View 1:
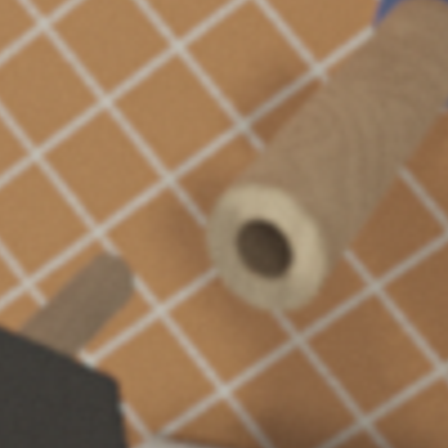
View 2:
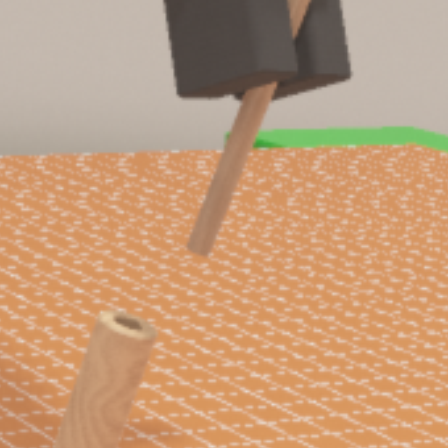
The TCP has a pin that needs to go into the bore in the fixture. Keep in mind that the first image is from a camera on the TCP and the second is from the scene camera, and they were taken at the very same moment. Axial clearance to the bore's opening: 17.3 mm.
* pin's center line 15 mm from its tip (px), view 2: [229, 169]
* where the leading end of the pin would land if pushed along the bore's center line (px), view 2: [165, 341]

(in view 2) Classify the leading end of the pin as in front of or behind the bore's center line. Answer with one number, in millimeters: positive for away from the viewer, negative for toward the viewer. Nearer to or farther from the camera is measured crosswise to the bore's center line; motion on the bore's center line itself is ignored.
-3.1

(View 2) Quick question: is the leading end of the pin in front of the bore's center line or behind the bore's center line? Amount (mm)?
in front, 3.1 mm
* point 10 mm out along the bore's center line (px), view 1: [226, 296]
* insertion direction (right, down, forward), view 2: [-0.27, 0.89, 0.36]
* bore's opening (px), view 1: [263, 249]
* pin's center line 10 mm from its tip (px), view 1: [57, 332]

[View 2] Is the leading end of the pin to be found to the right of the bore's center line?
yes

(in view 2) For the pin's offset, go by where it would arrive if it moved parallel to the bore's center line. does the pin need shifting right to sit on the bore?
no
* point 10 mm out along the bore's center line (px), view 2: [146, 271]
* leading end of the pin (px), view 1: [111, 278]
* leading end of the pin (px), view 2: [197, 251]
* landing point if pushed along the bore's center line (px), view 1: [186, 200]
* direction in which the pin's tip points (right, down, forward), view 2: [-0.30, 0.89, 0.35]
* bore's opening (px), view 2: [128, 322]
